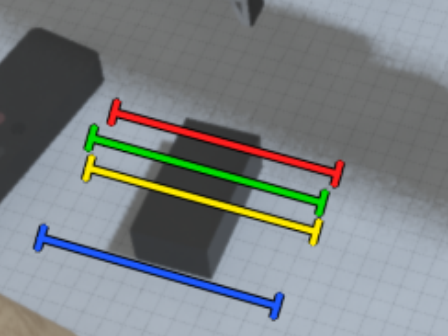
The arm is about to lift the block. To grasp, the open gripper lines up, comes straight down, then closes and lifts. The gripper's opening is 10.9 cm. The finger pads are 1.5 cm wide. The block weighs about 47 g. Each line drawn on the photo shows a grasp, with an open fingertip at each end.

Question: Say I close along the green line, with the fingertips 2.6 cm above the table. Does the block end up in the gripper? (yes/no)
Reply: no
